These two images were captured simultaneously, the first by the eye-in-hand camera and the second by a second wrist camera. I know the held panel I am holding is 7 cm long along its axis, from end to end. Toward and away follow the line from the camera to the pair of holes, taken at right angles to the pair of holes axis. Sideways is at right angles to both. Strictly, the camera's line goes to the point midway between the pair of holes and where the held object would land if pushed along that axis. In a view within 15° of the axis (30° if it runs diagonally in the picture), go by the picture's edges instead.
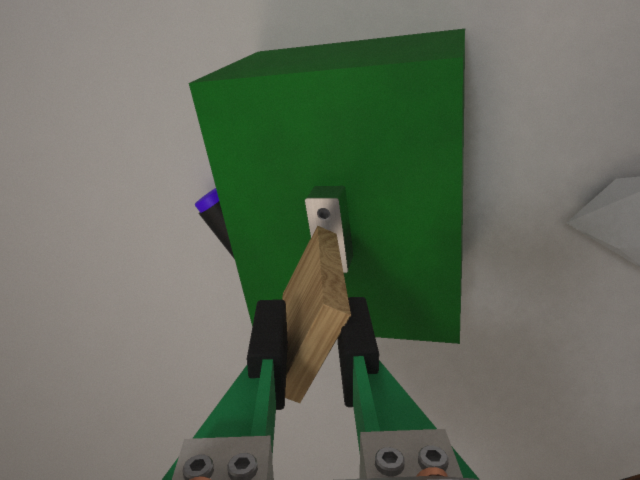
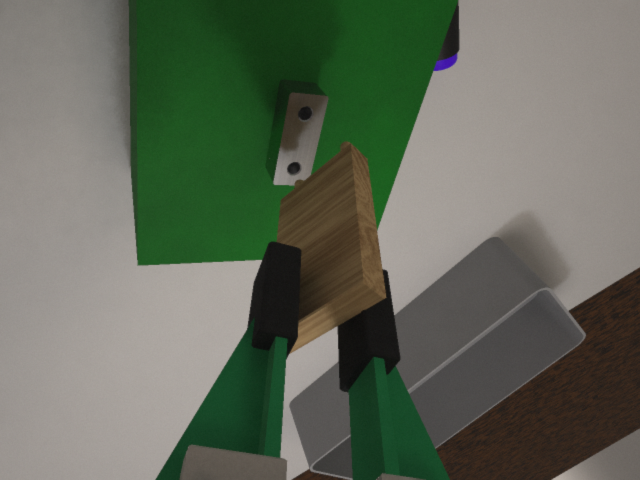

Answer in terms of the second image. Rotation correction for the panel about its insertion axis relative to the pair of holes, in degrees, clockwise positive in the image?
-32

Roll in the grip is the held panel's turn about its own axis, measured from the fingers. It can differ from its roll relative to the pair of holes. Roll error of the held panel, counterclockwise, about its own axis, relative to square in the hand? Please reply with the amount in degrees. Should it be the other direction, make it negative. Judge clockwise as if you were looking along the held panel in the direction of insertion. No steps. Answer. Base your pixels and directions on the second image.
-27

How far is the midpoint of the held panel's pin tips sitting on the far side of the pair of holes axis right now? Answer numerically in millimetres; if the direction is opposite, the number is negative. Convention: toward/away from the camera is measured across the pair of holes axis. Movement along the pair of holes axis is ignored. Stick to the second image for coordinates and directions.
2.7

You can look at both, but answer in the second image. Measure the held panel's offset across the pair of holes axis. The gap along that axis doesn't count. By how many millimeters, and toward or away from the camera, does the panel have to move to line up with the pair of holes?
2.7 mm toward the camera.
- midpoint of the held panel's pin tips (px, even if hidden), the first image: [308, 255]
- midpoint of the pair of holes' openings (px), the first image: [326, 236]
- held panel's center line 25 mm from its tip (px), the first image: [309, 282]
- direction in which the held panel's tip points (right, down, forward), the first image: [-0.03, -0.38, 0.93]
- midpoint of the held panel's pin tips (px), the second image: [322, 165]
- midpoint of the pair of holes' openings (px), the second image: [299, 142]
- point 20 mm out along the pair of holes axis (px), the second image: [316, 168]
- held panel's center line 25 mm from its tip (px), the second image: [322, 208]
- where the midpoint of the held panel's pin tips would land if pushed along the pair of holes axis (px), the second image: [308, 144]
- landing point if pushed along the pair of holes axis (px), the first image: [319, 235]

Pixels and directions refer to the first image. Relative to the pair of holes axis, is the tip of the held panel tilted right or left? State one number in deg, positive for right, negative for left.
-12

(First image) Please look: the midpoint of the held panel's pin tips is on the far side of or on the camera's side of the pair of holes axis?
far side

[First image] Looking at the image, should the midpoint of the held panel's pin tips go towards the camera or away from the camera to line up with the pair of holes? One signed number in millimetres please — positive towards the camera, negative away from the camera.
1.4
